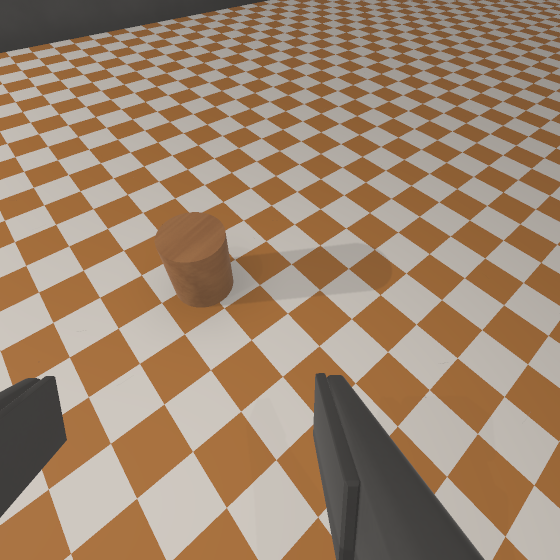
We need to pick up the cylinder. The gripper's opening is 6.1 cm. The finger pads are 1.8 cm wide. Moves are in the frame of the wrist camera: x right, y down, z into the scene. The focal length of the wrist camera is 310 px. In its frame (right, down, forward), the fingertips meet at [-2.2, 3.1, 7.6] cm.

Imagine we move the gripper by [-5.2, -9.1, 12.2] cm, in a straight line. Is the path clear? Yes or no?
Yes
